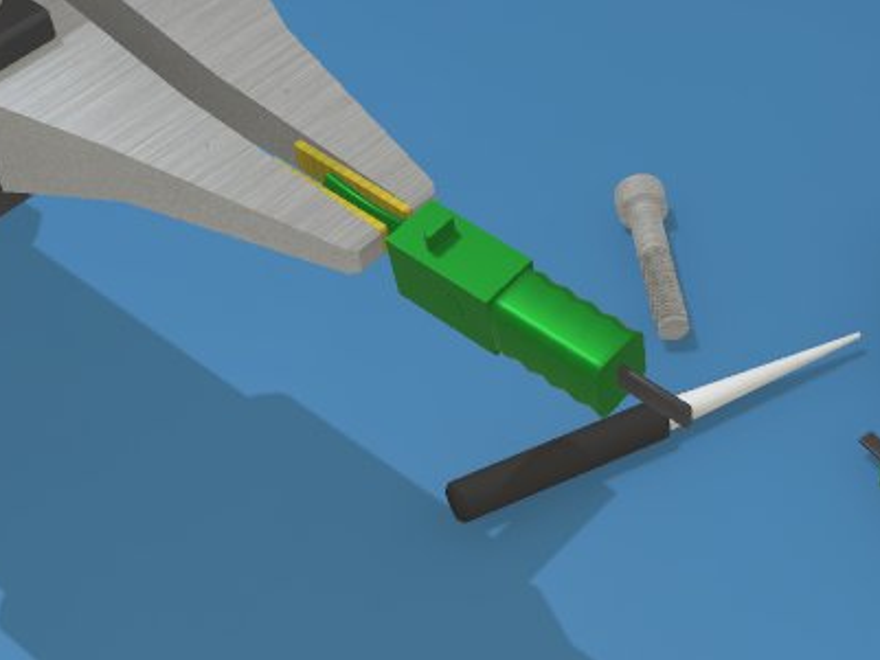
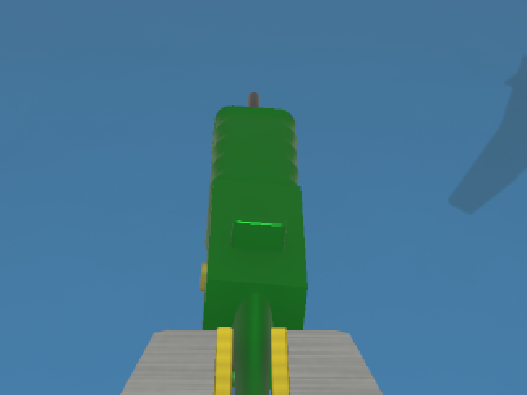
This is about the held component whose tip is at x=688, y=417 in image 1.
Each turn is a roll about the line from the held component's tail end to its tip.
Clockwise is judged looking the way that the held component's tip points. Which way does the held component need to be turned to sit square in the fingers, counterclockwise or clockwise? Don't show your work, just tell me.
counterclockwise
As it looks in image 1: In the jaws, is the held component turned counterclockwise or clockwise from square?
counterclockwise
